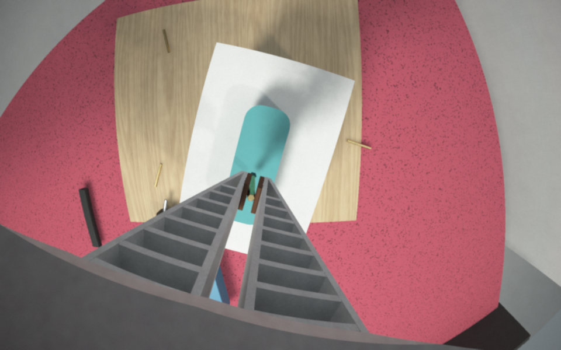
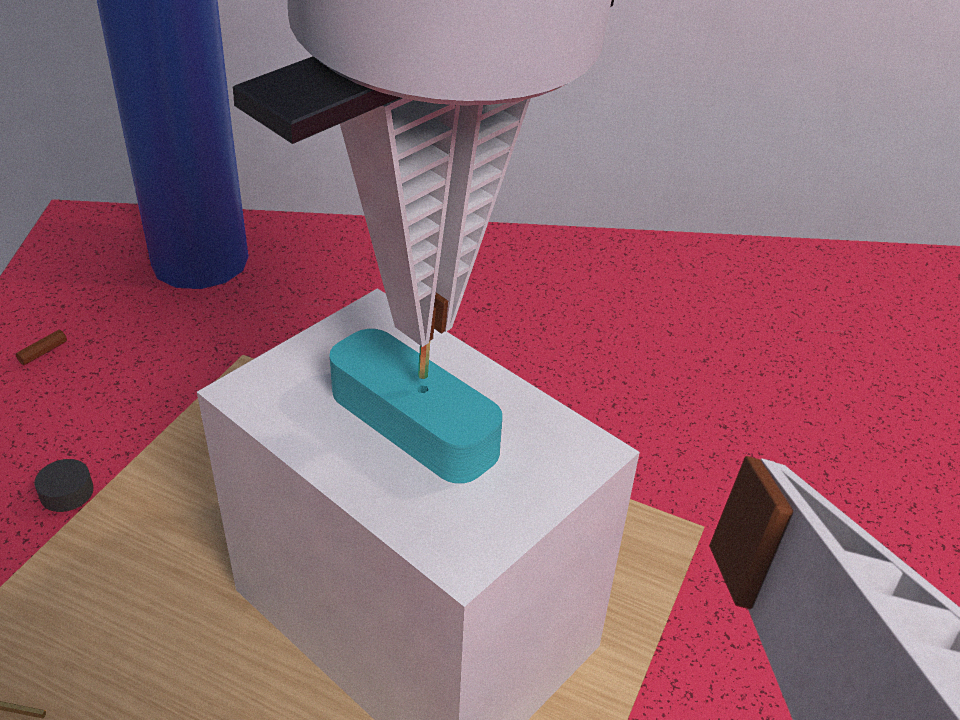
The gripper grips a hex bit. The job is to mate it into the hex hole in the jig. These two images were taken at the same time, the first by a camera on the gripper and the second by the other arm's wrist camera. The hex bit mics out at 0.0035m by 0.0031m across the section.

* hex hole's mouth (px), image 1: (252, 175)
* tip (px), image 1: (252, 178)
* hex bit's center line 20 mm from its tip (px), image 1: (251, 189)
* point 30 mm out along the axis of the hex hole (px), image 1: (247, 191)
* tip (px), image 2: (422, 376)
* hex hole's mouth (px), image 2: (422, 389)
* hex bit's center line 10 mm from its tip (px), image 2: (424, 353)
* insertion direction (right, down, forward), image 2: [-0.04, 0.76, 0.65]
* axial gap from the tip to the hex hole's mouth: 6 mm
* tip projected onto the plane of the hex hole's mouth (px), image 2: (422, 388)
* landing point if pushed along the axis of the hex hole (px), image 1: (253, 175)

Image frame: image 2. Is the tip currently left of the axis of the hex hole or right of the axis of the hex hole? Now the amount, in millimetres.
0 mm

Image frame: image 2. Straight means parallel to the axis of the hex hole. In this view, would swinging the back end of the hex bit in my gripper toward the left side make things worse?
No

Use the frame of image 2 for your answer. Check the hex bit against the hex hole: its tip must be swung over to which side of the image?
Right

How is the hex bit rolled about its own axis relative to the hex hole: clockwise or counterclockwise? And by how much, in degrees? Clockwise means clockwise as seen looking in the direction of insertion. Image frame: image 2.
Hard to tell from this view: probably between 6° clockwise and 28° counterclockwise. A closer look or another angle would help.
